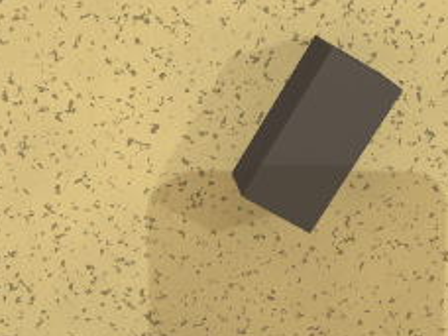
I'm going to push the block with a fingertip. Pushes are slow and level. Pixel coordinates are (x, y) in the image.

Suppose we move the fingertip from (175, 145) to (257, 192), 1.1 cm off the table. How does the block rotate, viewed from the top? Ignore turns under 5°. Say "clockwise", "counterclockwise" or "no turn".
counterclockwise
